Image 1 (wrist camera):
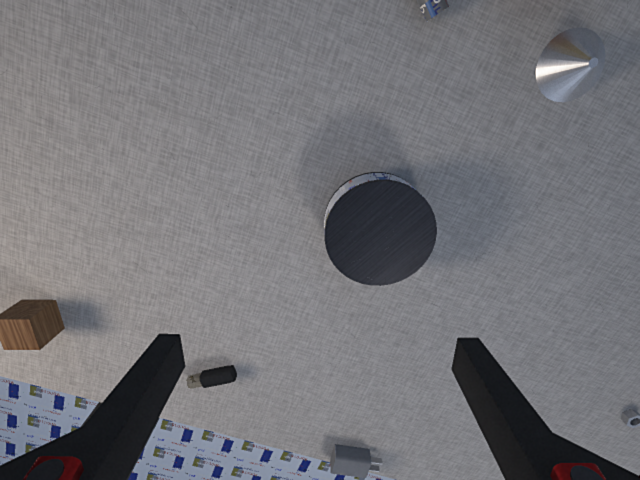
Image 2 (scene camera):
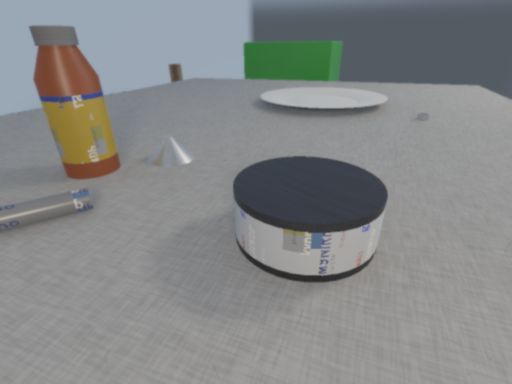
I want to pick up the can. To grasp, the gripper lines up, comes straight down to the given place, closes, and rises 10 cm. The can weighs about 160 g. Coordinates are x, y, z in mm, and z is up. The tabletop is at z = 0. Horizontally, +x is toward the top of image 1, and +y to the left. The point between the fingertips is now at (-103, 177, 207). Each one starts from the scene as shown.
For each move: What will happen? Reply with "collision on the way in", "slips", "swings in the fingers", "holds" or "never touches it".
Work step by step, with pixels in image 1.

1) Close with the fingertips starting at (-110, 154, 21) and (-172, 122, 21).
Open fingertips: (350, 196) and (386, 269)
Their height above the table: 21 mm
Way in: a finger hits the can at (357, 198).
Answer: collision on the way in

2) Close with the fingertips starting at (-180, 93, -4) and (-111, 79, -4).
Open fingertips: (412, 265) and (437, 190)
Their height above the table: -4 mm
Way in: a finger hits the table at (408, 265).
Answer: collision on the way in
